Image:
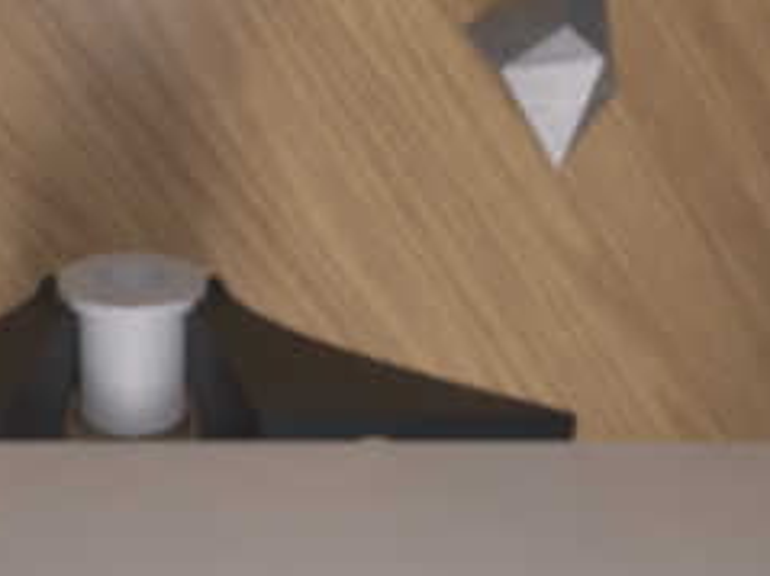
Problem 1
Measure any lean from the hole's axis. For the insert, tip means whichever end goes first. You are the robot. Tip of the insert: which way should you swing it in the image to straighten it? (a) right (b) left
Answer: b

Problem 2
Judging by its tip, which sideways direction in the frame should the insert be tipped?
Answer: Left
